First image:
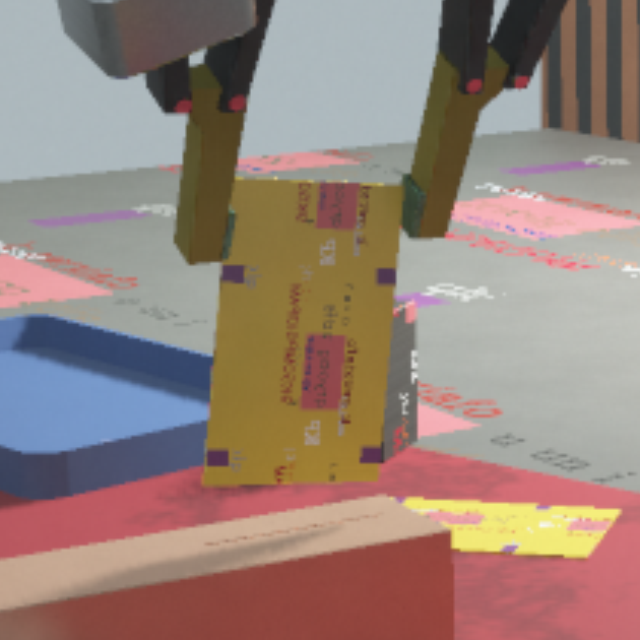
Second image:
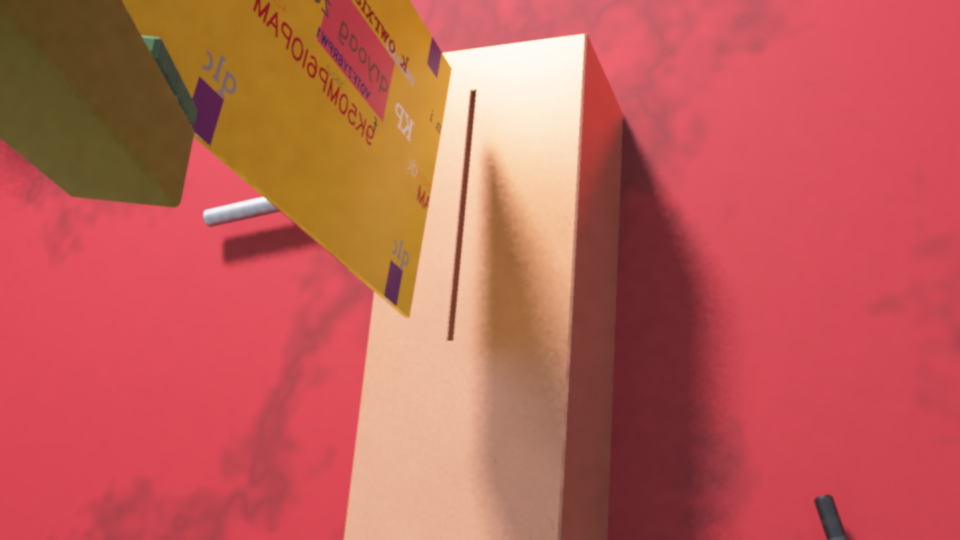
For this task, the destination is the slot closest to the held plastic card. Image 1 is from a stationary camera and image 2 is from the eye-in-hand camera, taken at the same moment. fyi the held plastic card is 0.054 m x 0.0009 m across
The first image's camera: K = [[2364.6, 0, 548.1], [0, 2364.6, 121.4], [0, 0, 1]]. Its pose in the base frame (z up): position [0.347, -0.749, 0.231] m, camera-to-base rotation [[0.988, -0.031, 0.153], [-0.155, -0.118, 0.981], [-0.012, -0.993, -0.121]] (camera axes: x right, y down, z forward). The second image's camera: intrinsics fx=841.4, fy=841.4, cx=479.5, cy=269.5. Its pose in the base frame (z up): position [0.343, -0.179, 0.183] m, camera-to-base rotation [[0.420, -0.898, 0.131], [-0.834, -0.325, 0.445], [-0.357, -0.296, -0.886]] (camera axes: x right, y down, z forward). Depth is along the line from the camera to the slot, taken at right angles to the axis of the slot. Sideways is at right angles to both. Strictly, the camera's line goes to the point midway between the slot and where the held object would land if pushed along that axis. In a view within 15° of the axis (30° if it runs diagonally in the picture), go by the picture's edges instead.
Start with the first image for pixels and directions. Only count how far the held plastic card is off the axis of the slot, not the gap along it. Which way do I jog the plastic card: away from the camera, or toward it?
toward

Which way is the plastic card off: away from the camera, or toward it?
away

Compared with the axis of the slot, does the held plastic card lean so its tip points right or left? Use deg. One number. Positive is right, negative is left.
-6

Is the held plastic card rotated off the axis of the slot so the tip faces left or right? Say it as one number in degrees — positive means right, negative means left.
-6

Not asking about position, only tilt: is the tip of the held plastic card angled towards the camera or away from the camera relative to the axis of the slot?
Towards

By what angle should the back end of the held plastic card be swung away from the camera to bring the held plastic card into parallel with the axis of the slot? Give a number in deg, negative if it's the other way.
-3
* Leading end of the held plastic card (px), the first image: (292, 483)
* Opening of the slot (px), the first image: (294, 529)
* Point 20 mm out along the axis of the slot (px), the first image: (293, 460)
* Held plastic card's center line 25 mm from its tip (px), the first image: (299, 395)
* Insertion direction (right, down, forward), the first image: [0.01, 0.99, 0.12]
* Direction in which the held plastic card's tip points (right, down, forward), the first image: [-0.09, 0.99, 0.05]
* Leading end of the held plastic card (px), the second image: (430, 185)
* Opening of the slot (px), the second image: (462, 209)
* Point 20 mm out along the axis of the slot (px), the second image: (420, 170)
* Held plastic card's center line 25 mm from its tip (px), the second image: (369, 110)
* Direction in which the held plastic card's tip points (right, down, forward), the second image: [0.35, 0.41, 0.84]
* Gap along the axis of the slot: 13 mm
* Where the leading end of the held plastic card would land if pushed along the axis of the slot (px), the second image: (456, 210)
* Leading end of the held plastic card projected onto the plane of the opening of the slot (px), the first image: (293, 528)
